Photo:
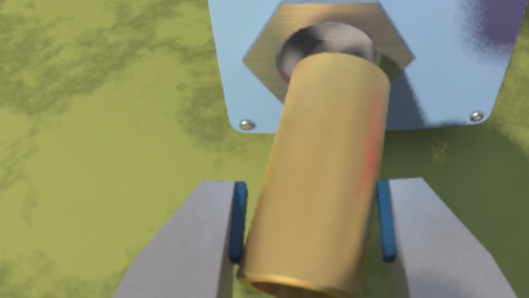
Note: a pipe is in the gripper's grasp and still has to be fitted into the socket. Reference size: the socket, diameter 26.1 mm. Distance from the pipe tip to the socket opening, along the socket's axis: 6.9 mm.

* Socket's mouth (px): (328, 61)
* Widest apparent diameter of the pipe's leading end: 98 px
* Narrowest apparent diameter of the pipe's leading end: 55 px
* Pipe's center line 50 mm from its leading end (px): (302, 268)
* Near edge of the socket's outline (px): (325, 25)
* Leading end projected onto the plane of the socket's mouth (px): (339, 64)
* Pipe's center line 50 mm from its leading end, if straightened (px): (352, 262)
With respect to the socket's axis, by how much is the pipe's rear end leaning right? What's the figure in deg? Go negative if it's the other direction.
-12
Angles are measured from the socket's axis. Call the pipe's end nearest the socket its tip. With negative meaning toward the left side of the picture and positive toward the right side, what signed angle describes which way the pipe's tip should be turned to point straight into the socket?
-12°
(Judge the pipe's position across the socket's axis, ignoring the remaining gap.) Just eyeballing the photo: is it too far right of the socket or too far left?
It's too far right.
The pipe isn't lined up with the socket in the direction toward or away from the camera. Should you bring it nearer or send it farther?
Nearer
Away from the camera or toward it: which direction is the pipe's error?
Away from the camera.
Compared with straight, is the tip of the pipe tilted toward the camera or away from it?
The tip is tilted 7° toward the camera.
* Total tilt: 14°
